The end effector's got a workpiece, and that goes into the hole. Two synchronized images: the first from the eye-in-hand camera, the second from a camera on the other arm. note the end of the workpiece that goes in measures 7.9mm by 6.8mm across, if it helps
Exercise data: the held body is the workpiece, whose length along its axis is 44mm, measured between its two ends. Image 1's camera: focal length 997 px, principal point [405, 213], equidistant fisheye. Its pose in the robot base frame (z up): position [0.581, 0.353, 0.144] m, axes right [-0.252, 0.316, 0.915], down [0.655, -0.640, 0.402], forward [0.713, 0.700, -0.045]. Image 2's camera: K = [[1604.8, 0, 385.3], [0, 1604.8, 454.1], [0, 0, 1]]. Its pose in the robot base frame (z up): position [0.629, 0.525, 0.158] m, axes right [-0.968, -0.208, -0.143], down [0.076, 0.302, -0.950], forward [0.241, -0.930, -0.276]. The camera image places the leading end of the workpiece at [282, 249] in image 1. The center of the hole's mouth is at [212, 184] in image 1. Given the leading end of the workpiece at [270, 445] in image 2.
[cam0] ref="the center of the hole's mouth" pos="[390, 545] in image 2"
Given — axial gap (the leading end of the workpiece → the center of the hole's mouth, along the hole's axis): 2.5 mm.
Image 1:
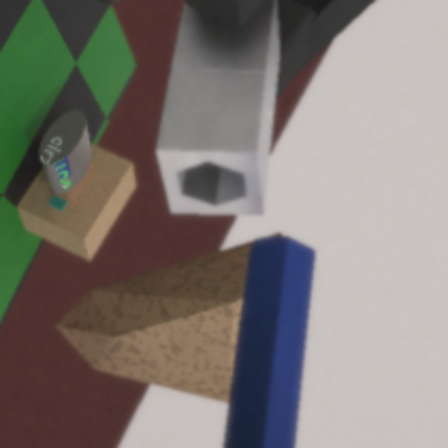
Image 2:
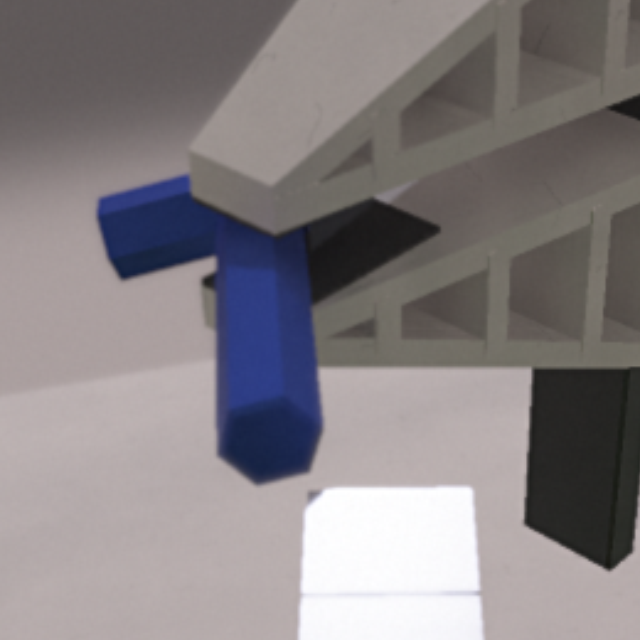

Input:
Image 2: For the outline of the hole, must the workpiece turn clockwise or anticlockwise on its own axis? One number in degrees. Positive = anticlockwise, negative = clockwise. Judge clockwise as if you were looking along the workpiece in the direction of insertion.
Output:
13
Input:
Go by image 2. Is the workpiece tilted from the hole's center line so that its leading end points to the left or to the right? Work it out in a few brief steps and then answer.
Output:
Leading end at [270, 445]
30 mm back along its center line: [259, 249]
If it were straight, that would be at [288, 230]
The difference has a component of 28.8 px to the left
At about 11.82 px/mm, that's 28.8 / 11.82 = 2.4 mm
Its tail end leans asin(2.4 / 30) = 5° that way, so its leading end points to the right
So: Right
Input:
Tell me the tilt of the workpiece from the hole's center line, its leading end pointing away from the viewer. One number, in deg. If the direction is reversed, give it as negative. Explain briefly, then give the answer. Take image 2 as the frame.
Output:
Leading end at [270, 445]
30 mm back along its center line: [259, 249]
If it were straight, that would be at [288, 230]
The difference has a component of 18.9 px away from the viewer
At about 10.3 px/mm, that's 18.9 / 10.3 = 1.8 mm
Its tail end leans asin(1.8 / 30) = 3° that way, so its leading end points toward the viewer
So: -3
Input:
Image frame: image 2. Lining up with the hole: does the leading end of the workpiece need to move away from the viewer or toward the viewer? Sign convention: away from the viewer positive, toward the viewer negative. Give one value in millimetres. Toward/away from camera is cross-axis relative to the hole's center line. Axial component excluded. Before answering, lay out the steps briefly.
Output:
Image 2: leading end at [270, 445], hole at [390, 545]
Image 1: leading end at [282, 249], hole at [212, 184]
Let g be the gap along the axis, d the offset away from image 2's camera, and s the offset to the right in image 2
s ≈ -8.7 mm
In image 2 it looks 7.1 mm out along the axis: 0.65 g - 0.76 d - 0.04 s = 7.1
In image 1 it looks 6.0 mm out along the axis: 0.82 g + 0.13 d - 0.55 s = 6.0
Solving: g = 2.5 mm, d = -6.7 mm
So: 6.7
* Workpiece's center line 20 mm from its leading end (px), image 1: [261, 426]
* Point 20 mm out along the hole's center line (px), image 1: [191, 360]
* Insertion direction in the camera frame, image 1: [0.00, -0.83, 0.55]
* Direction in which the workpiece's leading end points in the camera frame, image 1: [0.06, -0.87, 0.48]
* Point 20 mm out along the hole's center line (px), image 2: [388, 383]
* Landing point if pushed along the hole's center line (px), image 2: [268, 467]
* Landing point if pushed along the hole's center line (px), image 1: [284, 229]
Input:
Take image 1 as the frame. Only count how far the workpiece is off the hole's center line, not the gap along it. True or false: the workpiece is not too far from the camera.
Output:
False
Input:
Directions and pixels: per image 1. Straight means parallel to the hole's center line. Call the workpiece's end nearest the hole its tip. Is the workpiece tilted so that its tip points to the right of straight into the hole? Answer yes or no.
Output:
yes
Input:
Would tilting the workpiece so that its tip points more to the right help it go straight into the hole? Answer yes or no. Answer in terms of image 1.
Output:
no
